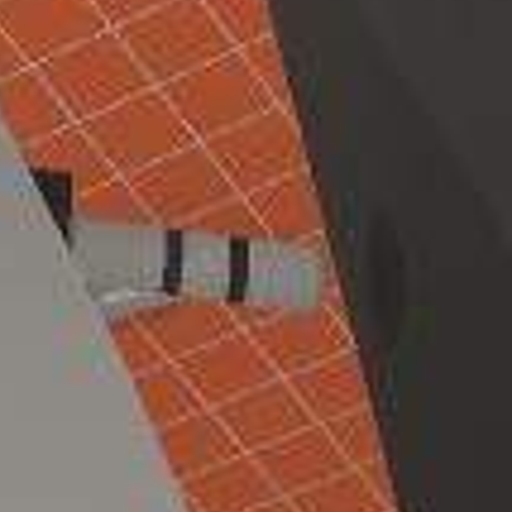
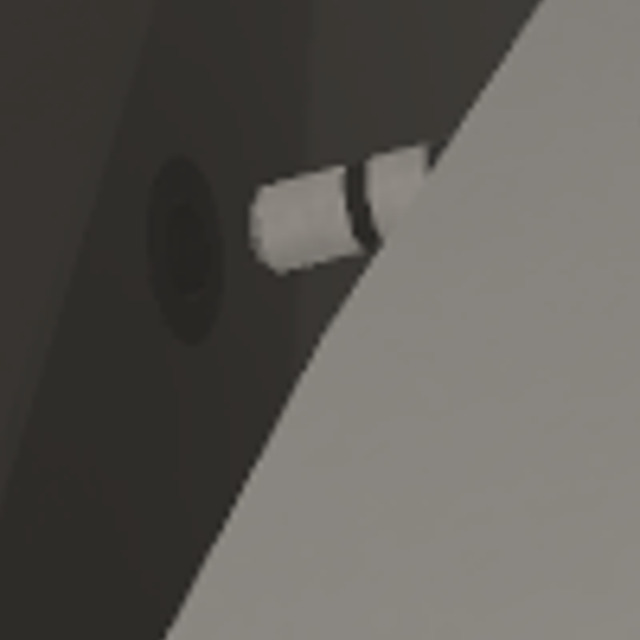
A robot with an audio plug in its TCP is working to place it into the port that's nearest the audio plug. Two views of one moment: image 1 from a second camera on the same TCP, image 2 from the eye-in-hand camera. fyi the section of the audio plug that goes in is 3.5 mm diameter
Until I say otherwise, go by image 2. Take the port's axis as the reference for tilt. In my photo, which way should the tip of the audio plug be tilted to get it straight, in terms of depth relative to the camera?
Away from the camera

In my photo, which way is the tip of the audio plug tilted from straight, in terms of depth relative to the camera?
Toward the camera

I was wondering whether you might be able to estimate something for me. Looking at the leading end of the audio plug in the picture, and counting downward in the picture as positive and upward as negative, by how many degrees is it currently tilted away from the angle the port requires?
+5°

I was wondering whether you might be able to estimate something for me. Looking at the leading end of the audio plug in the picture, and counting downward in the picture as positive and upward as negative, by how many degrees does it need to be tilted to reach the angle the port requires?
-5°

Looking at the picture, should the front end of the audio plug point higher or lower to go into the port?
higher
